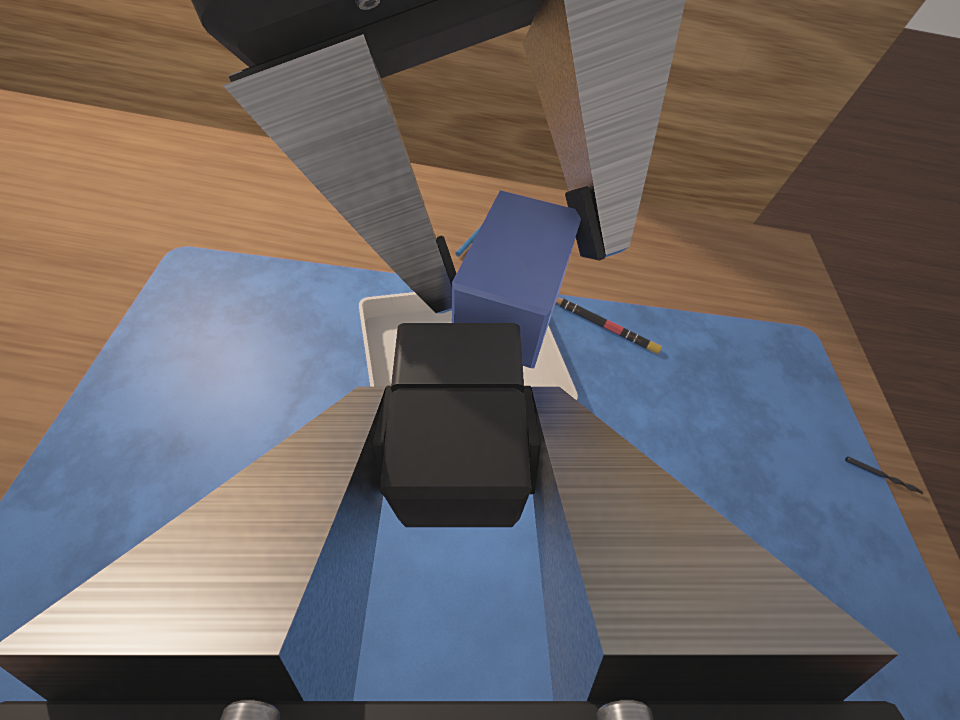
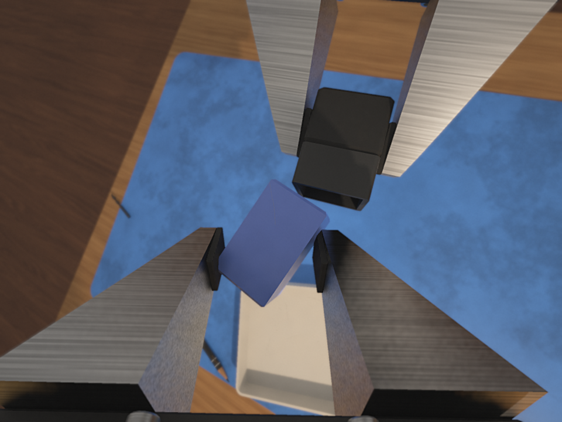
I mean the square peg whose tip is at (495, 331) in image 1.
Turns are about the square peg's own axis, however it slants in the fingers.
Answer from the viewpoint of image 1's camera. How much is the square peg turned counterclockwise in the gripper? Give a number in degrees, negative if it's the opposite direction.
-17
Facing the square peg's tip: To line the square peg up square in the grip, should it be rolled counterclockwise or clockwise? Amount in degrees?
Counterclockwise, 17°
